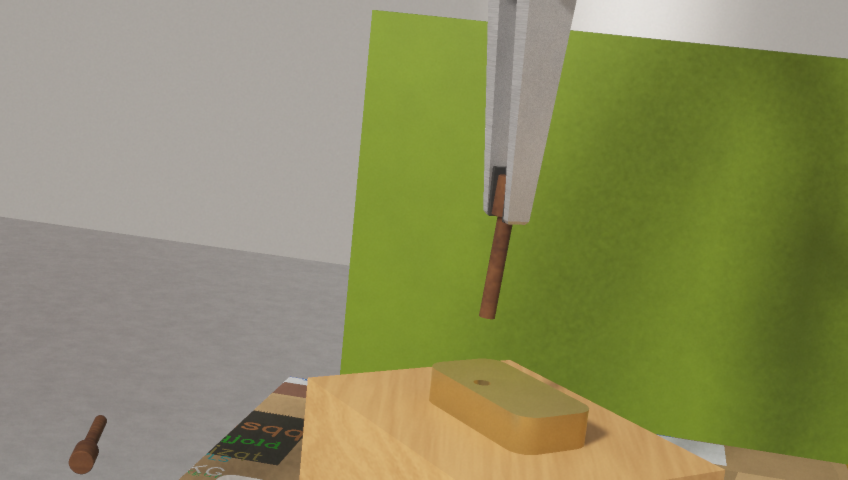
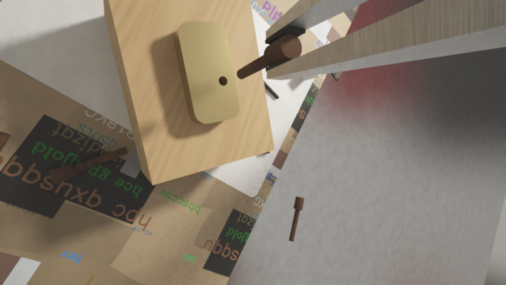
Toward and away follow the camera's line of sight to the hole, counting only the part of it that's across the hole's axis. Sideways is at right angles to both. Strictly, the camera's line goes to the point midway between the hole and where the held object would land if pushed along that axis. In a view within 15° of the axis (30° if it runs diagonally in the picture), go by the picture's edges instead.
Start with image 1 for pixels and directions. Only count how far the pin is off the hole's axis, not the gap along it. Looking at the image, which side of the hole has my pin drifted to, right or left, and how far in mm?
Left, 1.3 mm
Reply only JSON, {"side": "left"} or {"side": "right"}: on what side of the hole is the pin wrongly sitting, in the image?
{"side": "left"}
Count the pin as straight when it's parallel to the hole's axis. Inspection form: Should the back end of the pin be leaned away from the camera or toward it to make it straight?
The back end should be leaned 2° toward the camera.
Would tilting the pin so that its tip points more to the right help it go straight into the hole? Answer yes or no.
yes
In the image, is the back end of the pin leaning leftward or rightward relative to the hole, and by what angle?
Rightward, 4°
